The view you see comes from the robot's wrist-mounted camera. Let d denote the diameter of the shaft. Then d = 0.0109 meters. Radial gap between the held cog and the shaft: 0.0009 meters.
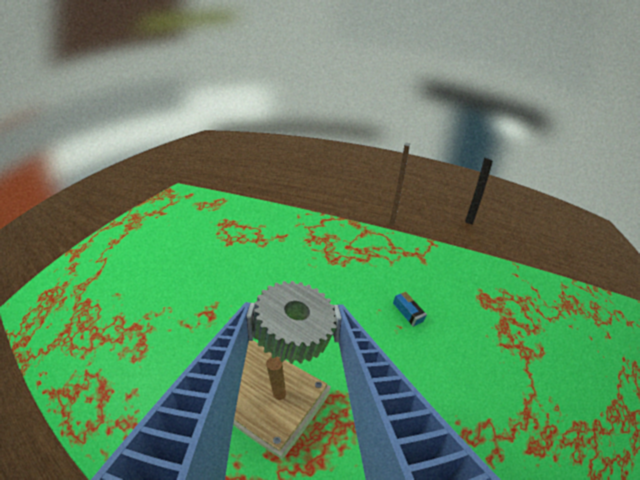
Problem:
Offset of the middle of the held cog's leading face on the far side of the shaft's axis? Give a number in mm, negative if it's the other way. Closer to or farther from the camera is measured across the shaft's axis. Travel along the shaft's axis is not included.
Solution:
-6.6

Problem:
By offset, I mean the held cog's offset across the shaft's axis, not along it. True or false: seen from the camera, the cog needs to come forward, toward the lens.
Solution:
False

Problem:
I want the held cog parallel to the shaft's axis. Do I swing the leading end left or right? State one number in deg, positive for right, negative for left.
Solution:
11.2

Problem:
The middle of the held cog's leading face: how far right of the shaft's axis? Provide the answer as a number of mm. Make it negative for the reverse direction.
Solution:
11.9

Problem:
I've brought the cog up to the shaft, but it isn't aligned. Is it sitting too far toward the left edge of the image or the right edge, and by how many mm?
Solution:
The right edge, 11.9 mm

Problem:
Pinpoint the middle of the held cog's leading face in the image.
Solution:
(291, 330)

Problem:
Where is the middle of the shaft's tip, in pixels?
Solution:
(274, 363)

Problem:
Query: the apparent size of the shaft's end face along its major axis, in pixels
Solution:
16 px

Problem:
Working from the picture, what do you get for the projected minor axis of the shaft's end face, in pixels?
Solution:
14 px

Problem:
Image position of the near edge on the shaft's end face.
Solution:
(274, 370)

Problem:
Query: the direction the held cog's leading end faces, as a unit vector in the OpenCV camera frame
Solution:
[-0.25, 0.81, 0.53]

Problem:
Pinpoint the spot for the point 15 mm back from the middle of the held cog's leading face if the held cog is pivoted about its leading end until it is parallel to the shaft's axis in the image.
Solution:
(290, 311)

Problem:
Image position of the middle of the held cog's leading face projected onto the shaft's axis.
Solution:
(267, 322)

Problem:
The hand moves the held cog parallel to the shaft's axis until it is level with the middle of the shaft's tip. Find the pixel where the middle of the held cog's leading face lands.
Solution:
(293, 370)

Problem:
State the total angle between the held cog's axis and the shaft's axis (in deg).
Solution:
11.3 degrees
